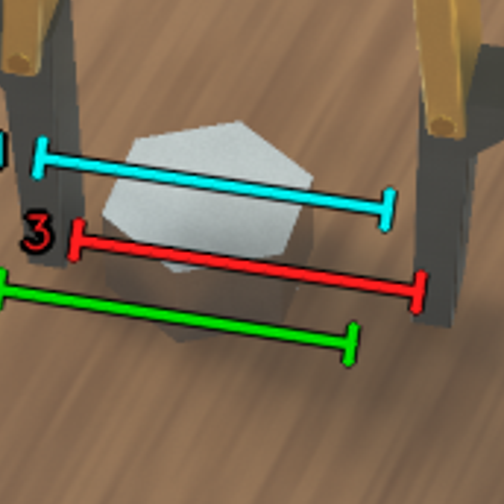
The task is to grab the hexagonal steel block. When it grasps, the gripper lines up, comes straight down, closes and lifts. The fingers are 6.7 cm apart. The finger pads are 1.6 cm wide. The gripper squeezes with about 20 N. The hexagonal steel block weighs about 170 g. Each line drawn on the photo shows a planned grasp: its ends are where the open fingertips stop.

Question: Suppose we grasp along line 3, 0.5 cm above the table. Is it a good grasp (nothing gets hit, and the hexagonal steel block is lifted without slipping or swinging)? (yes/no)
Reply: yes
